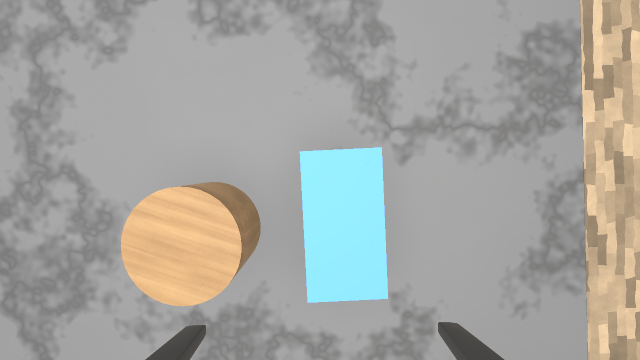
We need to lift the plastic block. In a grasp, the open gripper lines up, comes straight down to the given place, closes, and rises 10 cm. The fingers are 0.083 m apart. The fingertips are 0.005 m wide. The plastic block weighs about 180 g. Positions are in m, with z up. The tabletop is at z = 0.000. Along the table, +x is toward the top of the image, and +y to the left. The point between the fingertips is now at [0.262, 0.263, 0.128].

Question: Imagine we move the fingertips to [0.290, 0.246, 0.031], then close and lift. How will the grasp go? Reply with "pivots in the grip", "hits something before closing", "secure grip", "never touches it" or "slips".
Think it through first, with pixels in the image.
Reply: Open fingertips: [283, 212] and [409, 211]
Their height above the table: 0.031 m
Way in: clear.
The fingers overlap it by 0.009 m from their tips.
Width at the pads: 0.051 m
Once gripped, the pads press on it head-on.
Weight: about 180 g
Center of mass: [342, 220], 0.008 m horizontally from the middle of where it's gripped
The pads can hold that.
Answer: secure grip

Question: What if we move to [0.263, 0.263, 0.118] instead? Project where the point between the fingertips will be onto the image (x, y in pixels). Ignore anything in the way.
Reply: [321, 313]
